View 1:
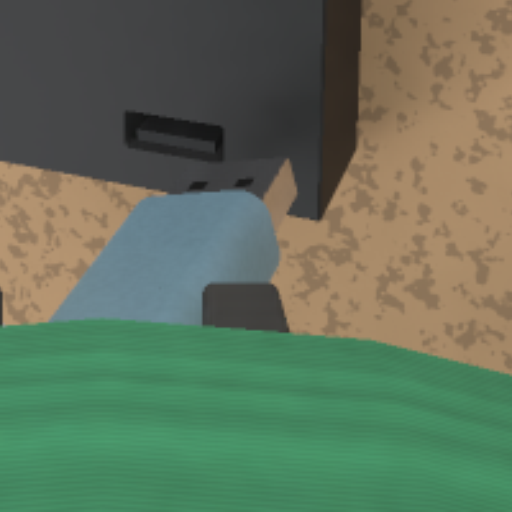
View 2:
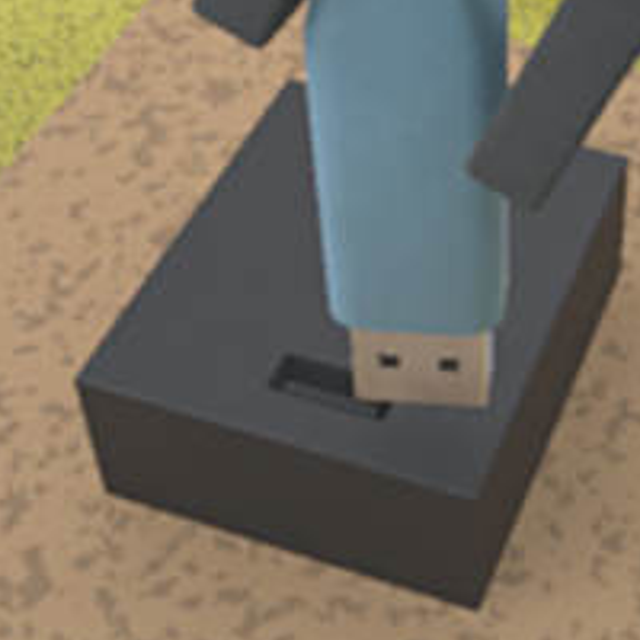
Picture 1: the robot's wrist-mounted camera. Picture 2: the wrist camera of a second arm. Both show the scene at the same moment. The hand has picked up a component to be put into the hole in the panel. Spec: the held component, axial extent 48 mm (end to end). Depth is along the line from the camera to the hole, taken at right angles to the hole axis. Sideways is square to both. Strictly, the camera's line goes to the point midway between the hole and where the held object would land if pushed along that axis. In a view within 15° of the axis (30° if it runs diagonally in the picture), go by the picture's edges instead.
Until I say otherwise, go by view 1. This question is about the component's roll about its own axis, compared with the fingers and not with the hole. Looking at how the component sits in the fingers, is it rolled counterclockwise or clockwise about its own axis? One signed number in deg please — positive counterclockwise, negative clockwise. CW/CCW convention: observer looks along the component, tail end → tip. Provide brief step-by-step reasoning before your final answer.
Across its tip, its midline runs from (192, 182) to (293, 174)
Square in the fingers, that would run from (190, 168) to (295, 189)
So it's rolled about 17° counterclockwise
Answer: +17
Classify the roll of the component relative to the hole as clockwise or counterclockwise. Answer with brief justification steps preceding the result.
Across its tip, its midline runs from (192, 182) to (293, 174)
Matched to the hole, that would run from (190, 169) to (295, 188)
So it's rolled about 15° counterclockwise
Answer: Counterclockwise
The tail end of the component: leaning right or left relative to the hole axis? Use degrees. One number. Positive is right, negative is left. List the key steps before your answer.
Tip at (242, 178)
20 mm back along its center line: (180, 274)
If it were straight, that would be at (180, 274)
The difference has a component of 0.2 px right
At about 10.62 px/mm, that's 0.2 / 10.62 = 0.0 mm
Its tail end leans asin(0.0 / 20) = 0° that way
Answer: 0
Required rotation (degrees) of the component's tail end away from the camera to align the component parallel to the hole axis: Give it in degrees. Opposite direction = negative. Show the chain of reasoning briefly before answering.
If it were straight, the component would be seen about 33° from end-on
It's seen about 33° from end-on
Its tail end leans 33 - 33 = 0°
Answer: 0
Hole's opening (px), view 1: (173, 137)
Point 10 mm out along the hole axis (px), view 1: (142, 176)
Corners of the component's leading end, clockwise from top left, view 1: (187, 164), (288, 155), (298, 193), (197, 200)
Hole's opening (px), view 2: (333, 386)
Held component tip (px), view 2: (423, 385)
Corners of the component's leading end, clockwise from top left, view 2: (362, 362), (490, 370), (486, 408), (355, 400)
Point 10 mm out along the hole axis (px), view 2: (326, 315)
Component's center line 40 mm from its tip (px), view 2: (407, 38)
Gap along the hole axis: 5.1 mm
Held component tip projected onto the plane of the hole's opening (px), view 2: (425, 420)
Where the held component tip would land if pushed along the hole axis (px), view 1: (255, 158)
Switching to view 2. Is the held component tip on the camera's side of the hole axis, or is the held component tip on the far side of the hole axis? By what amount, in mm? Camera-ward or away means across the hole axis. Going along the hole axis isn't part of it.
Camera's side, 5.1 mm
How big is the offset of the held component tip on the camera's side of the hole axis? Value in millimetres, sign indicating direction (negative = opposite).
+5.1
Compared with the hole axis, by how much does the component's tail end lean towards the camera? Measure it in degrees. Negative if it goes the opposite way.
0
